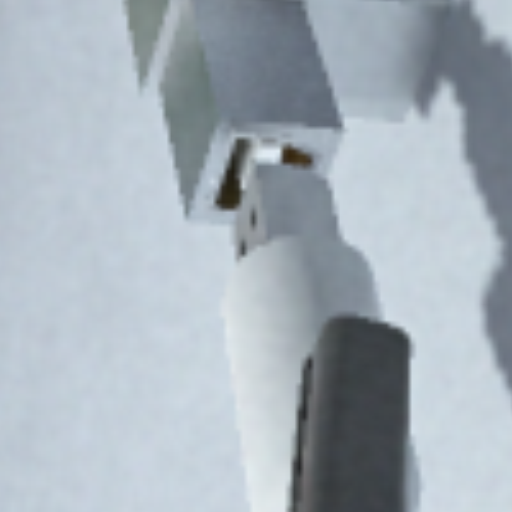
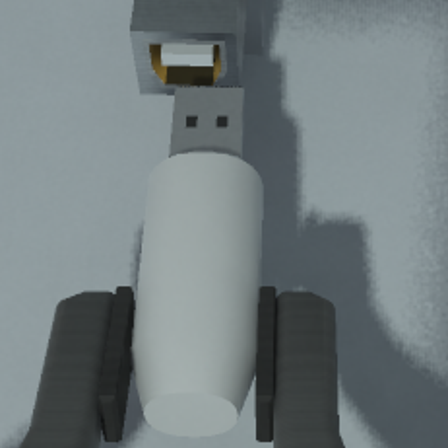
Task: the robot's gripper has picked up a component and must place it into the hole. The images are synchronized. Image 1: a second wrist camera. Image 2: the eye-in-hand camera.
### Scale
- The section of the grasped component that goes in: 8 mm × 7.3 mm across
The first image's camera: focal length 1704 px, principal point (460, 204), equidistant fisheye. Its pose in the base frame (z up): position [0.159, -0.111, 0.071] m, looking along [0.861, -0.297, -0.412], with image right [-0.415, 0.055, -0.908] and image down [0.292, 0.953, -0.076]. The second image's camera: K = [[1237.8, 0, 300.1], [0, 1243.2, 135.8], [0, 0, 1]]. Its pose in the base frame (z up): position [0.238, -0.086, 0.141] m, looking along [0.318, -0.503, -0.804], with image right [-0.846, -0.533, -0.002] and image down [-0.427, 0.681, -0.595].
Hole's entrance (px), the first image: (264, 176)
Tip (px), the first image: (281, 197)
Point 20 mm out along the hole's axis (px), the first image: (306, 331)
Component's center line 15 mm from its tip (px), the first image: (302, 313)
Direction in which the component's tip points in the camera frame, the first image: [-0.19, -0.64, 0.74]
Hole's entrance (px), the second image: (186, 65)
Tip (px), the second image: (210, 106)
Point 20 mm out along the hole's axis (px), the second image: (171, 199)
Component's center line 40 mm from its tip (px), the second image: (191, 404)
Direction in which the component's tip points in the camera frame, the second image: [0.00, -0.75, 0.66]
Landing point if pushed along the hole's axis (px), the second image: (215, 61)
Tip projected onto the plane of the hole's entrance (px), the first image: (267, 147)
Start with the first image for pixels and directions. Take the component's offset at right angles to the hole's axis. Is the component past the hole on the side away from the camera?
No
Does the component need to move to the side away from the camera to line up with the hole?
Yes
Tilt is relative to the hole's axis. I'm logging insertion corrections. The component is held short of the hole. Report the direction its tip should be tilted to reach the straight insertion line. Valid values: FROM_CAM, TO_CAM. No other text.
TO_CAM
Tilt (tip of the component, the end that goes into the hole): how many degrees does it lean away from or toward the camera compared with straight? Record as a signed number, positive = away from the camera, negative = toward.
3.7°
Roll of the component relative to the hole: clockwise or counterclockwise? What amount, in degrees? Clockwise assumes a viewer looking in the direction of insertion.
0.0 degrees
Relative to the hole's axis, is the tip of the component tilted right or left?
Right
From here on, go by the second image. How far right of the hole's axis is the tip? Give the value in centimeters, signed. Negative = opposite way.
0.35
